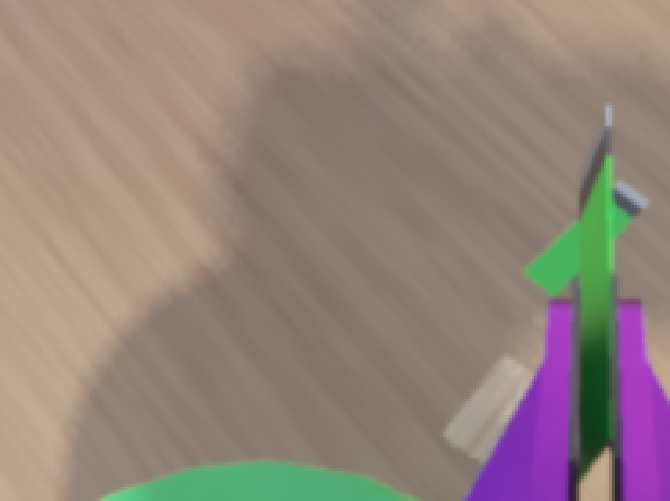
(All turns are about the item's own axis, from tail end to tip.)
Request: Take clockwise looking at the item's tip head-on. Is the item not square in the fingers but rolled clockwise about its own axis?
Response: No
